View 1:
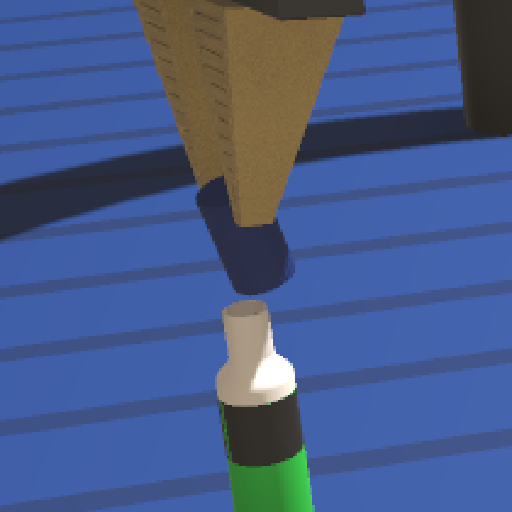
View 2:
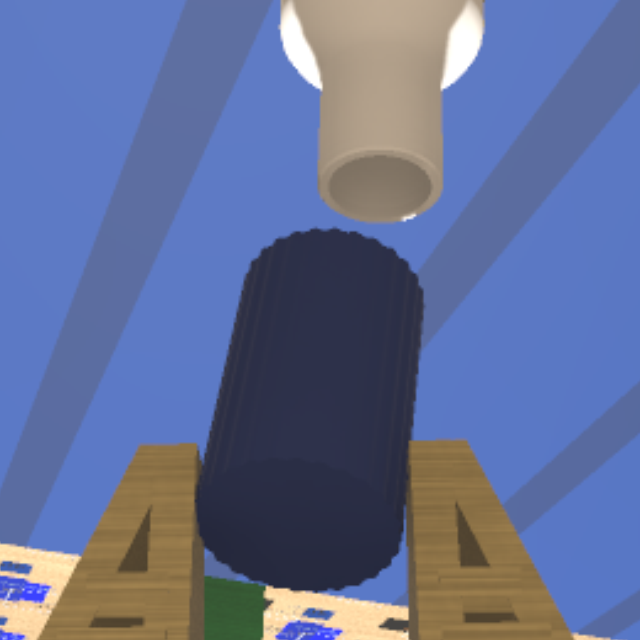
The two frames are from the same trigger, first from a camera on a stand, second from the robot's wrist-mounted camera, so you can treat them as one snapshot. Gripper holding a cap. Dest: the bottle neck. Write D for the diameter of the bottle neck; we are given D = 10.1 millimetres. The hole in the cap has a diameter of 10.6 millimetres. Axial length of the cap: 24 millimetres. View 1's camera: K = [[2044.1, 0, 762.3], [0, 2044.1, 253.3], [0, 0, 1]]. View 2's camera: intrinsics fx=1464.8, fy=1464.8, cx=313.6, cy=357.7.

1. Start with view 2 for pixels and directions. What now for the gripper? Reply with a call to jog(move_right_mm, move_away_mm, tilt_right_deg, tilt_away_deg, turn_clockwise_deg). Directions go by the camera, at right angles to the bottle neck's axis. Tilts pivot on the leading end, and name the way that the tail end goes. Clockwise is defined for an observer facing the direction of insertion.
jog(3.5, -4.3, 5, 15, 0)
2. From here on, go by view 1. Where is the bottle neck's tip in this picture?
(244, 308)
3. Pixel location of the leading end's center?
(264, 276)
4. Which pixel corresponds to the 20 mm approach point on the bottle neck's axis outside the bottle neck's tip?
(232, 225)
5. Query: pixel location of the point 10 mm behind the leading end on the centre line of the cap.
(249, 239)
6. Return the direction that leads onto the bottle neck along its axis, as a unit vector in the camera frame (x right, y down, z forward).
[0.04, 0.93, 0.37]
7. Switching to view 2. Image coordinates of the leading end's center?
(333, 298)
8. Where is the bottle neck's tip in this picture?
(380, 187)
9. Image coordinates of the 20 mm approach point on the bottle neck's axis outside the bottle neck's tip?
(377, 407)
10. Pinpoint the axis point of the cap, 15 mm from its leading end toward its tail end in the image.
(311, 436)
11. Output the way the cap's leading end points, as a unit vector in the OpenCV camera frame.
[0.12, -0.70, 0.71]
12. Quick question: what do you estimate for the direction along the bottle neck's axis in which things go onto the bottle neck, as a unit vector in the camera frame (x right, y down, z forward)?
[0.03, -0.86, 0.51]
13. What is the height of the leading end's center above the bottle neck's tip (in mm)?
8
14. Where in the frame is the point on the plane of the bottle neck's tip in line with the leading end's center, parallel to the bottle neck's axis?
(335, 218)
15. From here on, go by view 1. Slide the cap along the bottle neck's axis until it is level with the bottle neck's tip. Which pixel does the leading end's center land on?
(268, 308)
